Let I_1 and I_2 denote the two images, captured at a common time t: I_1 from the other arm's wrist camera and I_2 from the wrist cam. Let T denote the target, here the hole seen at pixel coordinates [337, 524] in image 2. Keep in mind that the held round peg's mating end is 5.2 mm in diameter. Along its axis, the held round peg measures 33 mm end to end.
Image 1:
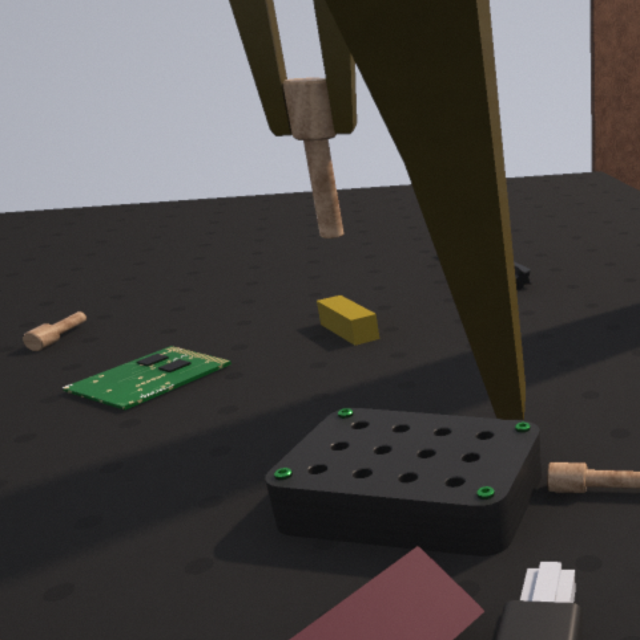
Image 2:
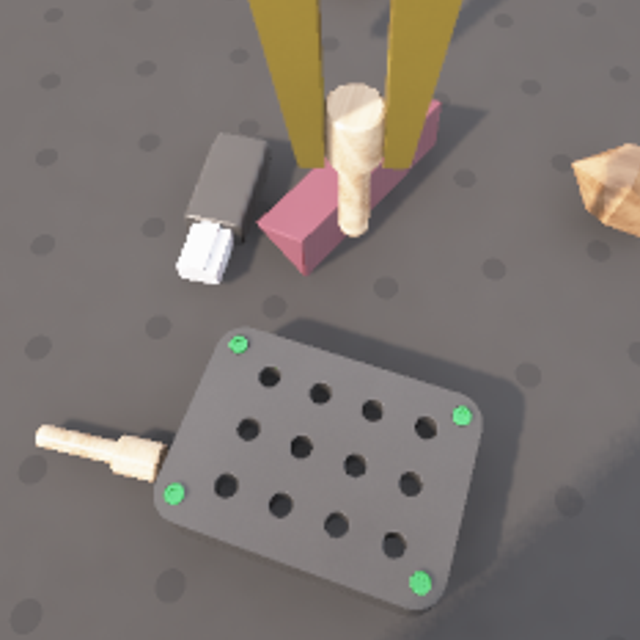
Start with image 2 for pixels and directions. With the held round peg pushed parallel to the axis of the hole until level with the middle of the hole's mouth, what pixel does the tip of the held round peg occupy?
(353, 364)
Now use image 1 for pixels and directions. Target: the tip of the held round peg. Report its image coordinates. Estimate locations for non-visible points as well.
(332, 235)
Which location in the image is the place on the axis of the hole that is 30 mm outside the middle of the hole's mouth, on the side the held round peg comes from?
(387, 338)
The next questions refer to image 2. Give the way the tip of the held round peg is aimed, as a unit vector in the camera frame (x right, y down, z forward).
[-0.01, 0.58, 0.82]
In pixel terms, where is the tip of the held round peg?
(354, 224)
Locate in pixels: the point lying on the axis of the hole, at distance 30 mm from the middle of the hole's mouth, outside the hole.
(334, 495)
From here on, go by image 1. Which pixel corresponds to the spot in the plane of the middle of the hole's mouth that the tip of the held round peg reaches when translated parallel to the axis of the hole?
(375, 493)
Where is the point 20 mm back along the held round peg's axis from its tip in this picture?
(316, 143)
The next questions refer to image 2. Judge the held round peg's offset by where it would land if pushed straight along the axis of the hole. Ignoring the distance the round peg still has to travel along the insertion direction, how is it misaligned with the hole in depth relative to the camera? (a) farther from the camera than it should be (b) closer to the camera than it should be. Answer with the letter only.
a
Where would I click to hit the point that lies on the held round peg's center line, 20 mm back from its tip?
(354, 157)
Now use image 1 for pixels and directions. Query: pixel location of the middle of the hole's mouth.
(400, 428)
